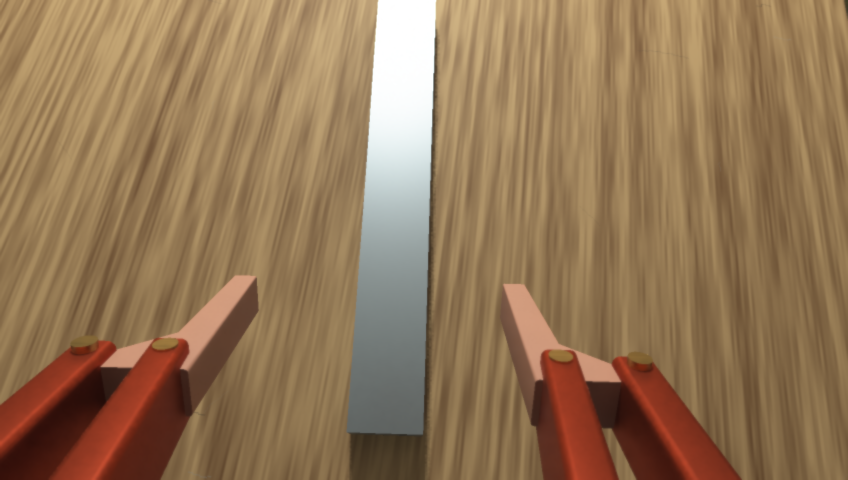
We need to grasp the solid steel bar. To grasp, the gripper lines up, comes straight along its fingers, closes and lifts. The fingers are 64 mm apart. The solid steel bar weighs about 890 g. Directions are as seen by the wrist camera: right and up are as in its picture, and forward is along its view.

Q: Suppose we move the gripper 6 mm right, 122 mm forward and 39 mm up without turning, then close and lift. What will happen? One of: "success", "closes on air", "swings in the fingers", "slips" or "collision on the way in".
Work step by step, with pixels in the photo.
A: Open fingertips: [346, 188] and [479, 193]
Their height above the table: 13 mm
Way in: clear.
The fingers overlap it by 9 mm from their tips.
Width at the pads: 30 mm
Once gripped, the pads press on it head-on.
Weight: about 890 g
Center of mass: [398, 186]
The pads can hold that.
Answer: success

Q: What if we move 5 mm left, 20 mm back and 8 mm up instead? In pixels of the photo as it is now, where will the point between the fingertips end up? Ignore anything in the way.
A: [352, 272]

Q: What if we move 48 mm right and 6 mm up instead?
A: [563, 275]

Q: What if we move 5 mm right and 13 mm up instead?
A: [399, 248]

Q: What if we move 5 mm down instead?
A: [379, 315]

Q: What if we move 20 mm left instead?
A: [305, 297]

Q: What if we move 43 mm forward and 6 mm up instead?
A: [389, 267]

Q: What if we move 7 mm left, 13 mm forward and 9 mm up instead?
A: [357, 260]

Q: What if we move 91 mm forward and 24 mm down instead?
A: [396, 331]
